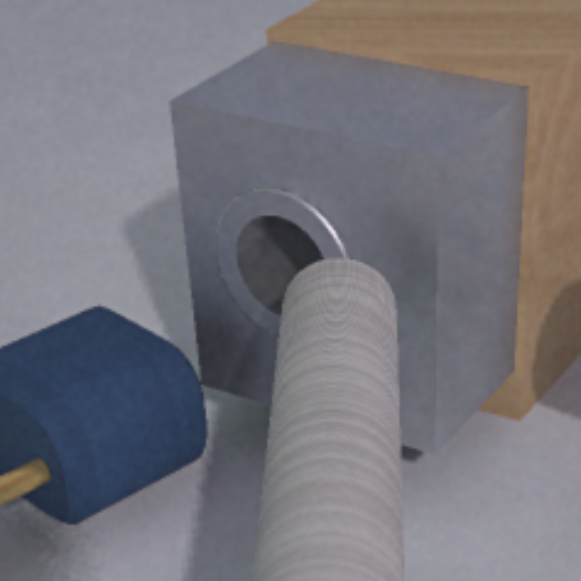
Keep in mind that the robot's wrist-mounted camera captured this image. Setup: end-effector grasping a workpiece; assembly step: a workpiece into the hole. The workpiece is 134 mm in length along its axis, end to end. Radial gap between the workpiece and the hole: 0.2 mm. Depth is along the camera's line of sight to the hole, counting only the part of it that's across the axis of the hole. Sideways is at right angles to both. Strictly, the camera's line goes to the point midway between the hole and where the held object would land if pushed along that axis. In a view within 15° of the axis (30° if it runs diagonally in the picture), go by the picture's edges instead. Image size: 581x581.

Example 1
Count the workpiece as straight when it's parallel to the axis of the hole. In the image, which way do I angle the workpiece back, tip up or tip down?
Tip down
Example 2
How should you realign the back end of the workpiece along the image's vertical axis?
Tilt it up
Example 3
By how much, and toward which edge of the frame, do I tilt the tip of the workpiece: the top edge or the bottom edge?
18.2° toward the bottom edge
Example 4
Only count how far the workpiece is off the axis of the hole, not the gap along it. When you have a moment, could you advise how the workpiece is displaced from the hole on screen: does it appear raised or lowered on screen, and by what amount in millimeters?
Lowered, 11 mm
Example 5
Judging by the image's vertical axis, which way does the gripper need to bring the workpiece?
Up
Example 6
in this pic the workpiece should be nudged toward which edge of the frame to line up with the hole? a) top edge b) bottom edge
a
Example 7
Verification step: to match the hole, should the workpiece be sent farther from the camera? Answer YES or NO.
YES
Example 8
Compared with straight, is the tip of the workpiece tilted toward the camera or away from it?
The tip is tilted 24.1° away from the camera.
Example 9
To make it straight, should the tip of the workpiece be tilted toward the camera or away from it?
The tip should be tilted 24.1° toward the camera.
